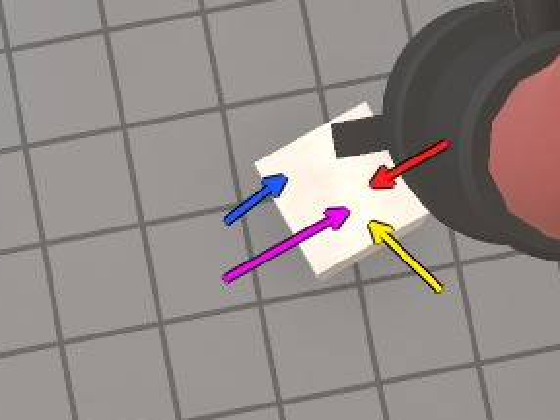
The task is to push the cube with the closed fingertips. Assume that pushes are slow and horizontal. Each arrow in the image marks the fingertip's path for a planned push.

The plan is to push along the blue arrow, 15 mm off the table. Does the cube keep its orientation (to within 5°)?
No.
